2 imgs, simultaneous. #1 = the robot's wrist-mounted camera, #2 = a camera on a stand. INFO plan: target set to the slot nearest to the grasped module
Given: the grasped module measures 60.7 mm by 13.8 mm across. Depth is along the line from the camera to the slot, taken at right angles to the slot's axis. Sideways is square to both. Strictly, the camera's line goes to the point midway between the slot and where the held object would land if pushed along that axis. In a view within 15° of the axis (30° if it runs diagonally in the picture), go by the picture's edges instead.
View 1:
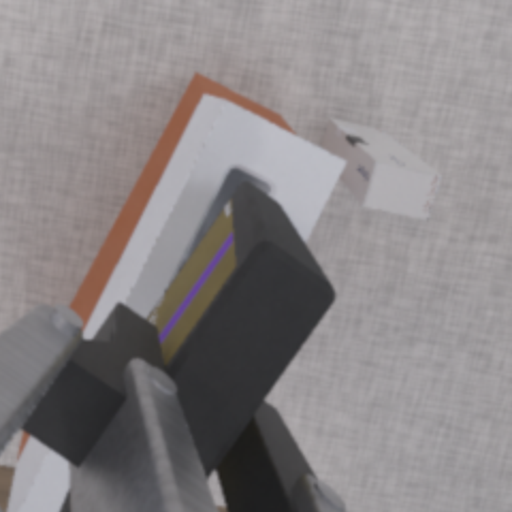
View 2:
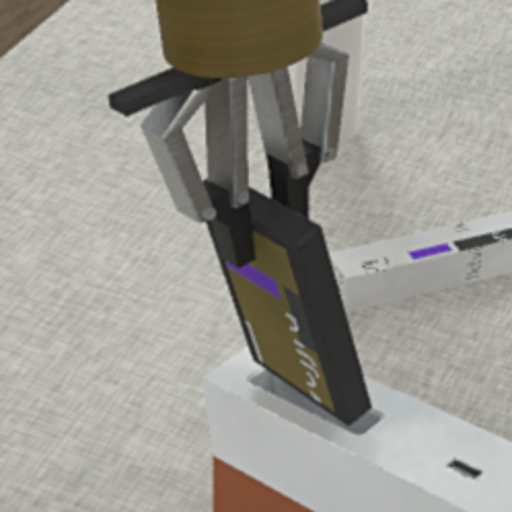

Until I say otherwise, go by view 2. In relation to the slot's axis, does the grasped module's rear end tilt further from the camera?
no
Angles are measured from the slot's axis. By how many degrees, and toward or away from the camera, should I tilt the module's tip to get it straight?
9 degrees, toward the camera.
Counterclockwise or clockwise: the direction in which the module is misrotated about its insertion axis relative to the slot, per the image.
clockwise
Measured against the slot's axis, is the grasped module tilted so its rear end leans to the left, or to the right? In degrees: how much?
8° left
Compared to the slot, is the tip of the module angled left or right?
Right.
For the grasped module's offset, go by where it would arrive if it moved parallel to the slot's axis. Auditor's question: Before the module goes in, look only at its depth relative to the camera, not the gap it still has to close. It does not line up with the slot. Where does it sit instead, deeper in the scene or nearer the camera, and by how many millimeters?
Nearer the camera, 2.5 mm
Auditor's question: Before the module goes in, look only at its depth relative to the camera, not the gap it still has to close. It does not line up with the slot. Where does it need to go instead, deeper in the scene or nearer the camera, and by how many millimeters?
Deeper in the scene, 2.5 mm
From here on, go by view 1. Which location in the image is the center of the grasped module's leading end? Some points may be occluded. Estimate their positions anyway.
[205, 275]
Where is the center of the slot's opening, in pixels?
[208, 265]
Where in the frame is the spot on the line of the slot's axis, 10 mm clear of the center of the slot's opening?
[214, 275]
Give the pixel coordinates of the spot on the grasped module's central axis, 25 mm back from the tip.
[202, 299]
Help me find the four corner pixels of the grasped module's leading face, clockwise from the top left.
[245, 183], [278, 206], [164, 368], [133, 343]
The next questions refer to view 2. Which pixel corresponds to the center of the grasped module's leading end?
[310, 383]
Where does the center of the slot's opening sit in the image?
[313, 396]
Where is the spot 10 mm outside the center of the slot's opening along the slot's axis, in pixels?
[310, 377]
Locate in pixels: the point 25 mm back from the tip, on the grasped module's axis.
[297, 340]
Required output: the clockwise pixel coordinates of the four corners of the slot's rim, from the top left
[247, 379], [270, 362], [383, 415], [359, 433]
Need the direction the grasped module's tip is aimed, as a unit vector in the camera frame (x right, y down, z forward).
[0.30, 0.77, 0.57]
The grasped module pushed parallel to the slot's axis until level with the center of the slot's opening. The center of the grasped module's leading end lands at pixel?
[312, 400]
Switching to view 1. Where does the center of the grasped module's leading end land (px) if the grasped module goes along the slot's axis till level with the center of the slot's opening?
[200, 267]
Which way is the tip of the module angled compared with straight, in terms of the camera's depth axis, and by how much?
Away from the camera, 9°
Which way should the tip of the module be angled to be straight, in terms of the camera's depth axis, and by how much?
Toward the camera, 9°
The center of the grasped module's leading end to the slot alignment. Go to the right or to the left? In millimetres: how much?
2.5 mm right
